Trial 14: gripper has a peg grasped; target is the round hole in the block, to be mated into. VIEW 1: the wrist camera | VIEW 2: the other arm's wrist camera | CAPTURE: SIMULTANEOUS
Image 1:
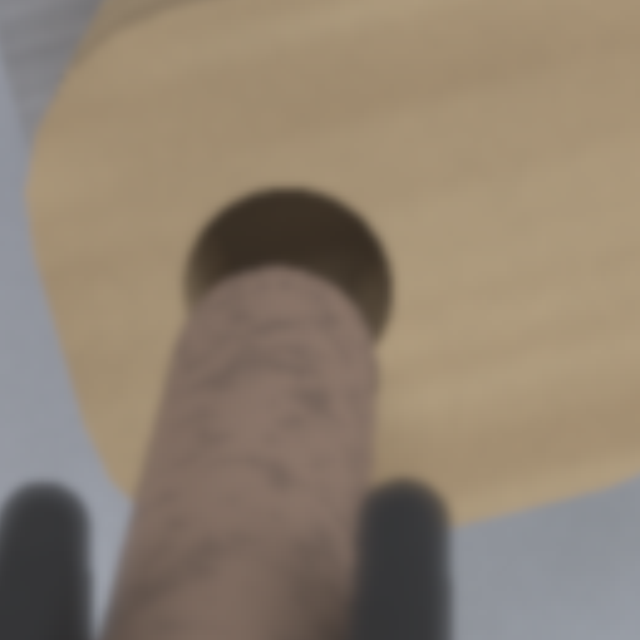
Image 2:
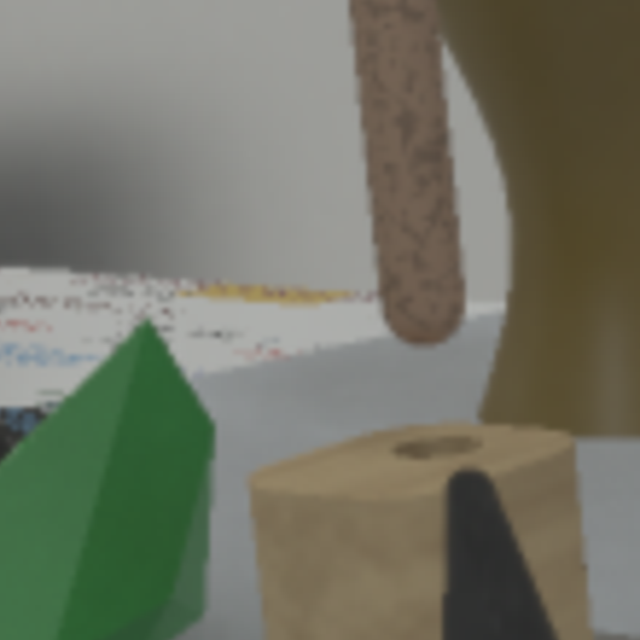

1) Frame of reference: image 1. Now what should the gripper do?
It's lined up and straight, so slide it straight in.
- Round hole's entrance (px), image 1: (288, 290)
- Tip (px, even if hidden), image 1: (278, 347)
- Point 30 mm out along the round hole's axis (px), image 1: (261, 453)
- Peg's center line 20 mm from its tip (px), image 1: (260, 463)
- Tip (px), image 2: (427, 345)
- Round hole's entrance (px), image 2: (437, 447)
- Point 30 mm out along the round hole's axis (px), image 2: (410, 181)
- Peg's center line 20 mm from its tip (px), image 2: (409, 167)
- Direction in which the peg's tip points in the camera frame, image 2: [0.12, 0.98, 0.13]
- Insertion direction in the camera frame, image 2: [0.12, 0.98, 0.13]
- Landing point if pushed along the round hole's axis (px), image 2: (437, 447)
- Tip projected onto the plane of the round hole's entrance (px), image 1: (288, 290)
